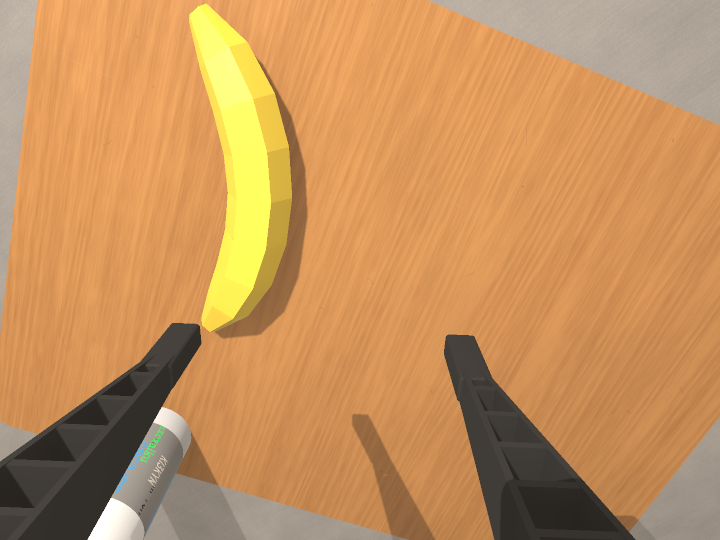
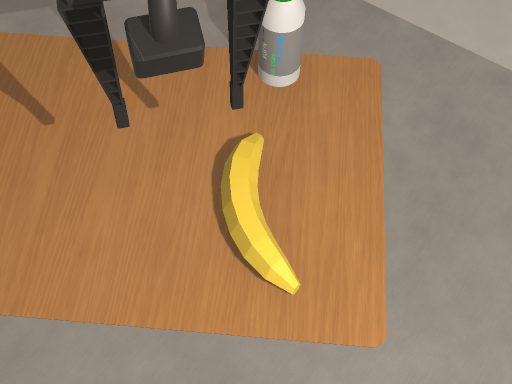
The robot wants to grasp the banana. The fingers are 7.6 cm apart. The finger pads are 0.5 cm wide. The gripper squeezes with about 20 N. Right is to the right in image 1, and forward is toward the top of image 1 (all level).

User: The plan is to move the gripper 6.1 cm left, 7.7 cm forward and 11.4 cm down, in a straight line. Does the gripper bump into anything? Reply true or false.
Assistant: false

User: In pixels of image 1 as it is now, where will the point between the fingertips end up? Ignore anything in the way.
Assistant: [210, 78]

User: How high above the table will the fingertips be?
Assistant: 0.5 cm

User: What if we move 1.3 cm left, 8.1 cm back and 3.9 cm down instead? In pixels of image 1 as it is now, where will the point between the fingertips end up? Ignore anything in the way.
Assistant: [305, 455]

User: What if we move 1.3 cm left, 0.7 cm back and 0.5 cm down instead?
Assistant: [285, 350]

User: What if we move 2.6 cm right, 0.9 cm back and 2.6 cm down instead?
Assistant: [399, 325]

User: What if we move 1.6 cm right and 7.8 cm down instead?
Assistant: [370, 256]

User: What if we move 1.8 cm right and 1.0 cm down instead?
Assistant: [380, 325]

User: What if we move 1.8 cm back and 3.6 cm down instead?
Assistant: [331, 333]

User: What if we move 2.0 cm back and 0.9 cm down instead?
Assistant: [326, 377]
